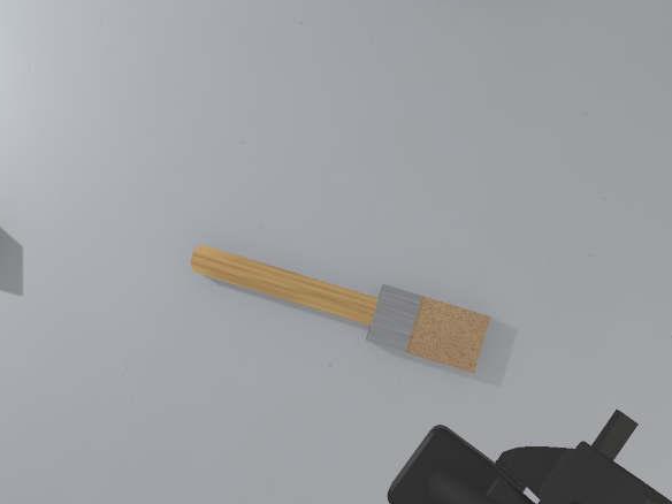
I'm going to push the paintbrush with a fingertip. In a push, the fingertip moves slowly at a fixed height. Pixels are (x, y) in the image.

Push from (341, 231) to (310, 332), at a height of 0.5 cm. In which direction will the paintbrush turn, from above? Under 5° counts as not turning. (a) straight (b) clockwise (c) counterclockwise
c
